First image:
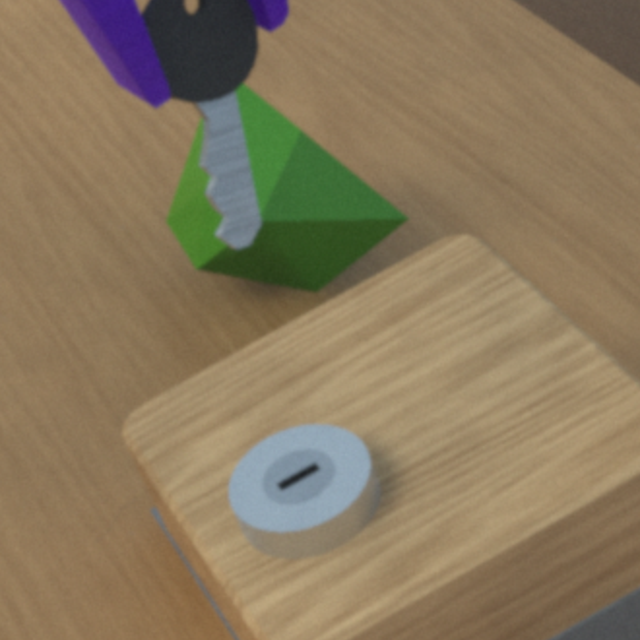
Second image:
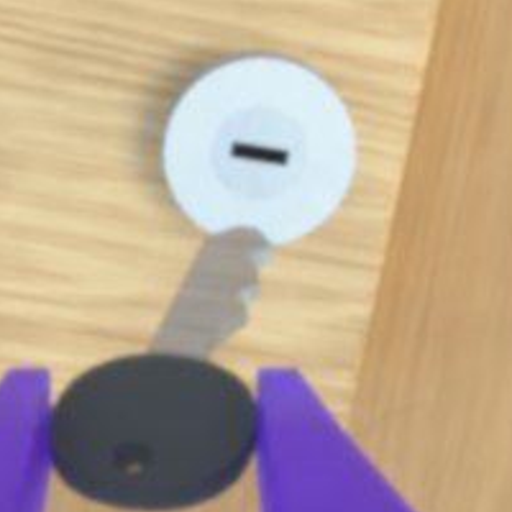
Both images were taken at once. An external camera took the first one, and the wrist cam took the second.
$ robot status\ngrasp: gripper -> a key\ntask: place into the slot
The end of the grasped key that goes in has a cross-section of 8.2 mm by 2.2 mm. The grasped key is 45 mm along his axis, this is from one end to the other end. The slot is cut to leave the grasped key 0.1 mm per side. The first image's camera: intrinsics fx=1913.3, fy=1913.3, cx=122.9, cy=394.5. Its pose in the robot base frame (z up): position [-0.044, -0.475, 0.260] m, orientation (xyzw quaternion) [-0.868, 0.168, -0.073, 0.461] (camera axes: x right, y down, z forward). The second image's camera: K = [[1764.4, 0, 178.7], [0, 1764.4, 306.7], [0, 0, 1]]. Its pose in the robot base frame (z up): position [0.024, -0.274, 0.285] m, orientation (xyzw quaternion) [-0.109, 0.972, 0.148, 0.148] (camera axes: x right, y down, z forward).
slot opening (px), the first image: (298, 476)
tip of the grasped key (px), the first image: (240, 246)
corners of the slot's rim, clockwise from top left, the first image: (276, 484), (315, 462), (320, 469), (281, 491)
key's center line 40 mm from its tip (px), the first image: (193, 10)
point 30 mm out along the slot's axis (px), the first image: (253, 362)
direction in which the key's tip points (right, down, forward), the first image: [0.21, 0.93, 0.29]
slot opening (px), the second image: (259, 153)
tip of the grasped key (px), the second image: (248, 234)
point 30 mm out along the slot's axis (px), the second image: (269, 210)
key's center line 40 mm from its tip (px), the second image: (138, 459)
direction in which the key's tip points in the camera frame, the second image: [0.29, -0.57, 0.77]
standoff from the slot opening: 57.0 mm
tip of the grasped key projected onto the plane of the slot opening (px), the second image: (233, 121)
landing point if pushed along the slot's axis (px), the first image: (329, 477)

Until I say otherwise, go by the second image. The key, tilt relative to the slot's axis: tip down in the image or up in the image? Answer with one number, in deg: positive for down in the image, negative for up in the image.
-17.0

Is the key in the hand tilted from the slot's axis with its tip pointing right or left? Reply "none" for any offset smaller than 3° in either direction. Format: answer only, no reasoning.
right

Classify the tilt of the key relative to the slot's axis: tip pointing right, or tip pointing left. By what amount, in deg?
right, 17.1°

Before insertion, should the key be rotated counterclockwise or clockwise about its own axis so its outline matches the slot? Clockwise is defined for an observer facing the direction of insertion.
clockwise

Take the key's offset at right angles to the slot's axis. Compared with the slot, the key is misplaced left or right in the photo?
Left

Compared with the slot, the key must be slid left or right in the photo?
Right

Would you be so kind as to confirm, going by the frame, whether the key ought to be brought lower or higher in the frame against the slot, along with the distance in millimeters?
Lower, 4.8 mm

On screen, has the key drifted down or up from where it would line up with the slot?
Up

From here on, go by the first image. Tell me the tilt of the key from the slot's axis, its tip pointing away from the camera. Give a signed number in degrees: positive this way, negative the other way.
-22.7
